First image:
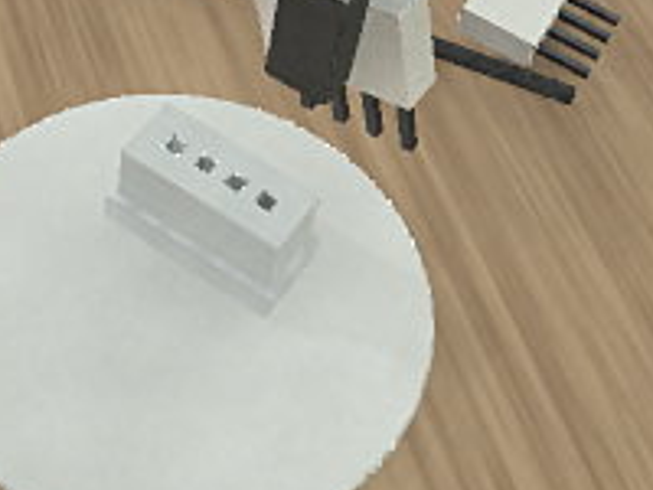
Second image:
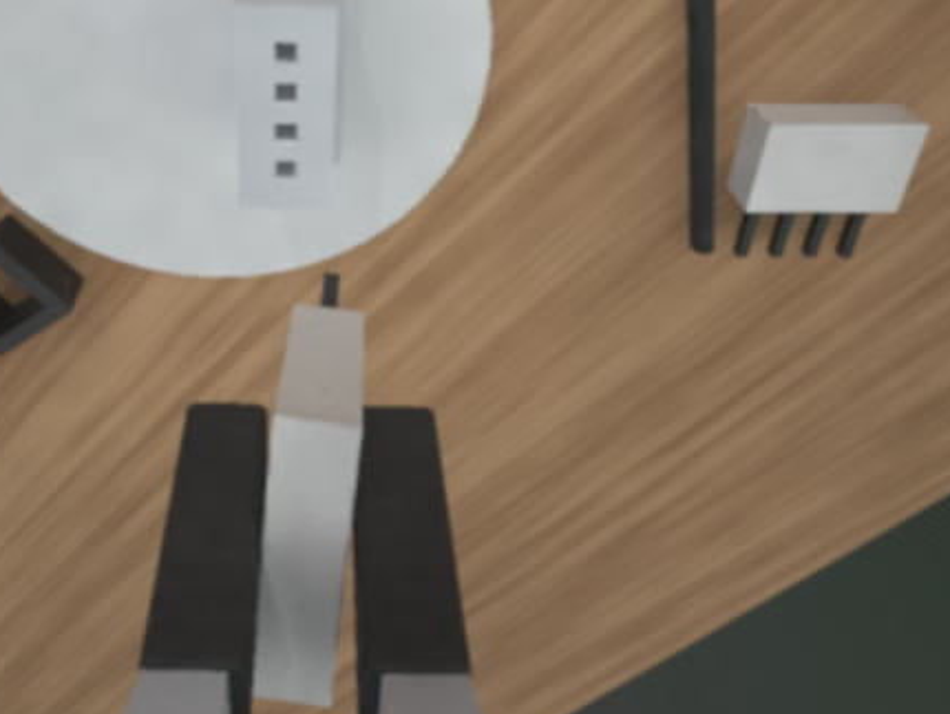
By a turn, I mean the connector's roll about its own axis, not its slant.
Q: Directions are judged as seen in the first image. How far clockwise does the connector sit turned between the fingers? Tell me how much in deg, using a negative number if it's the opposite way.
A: 4
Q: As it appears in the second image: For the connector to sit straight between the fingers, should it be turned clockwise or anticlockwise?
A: anticlockwise
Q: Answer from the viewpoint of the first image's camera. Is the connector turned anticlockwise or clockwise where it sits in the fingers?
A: clockwise
